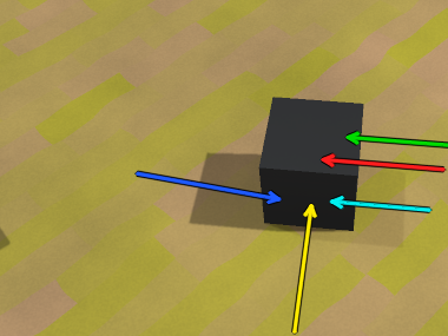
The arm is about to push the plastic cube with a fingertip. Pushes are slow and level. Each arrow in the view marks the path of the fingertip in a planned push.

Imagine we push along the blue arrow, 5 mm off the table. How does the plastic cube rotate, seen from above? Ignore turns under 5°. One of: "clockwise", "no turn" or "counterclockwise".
counterclockwise
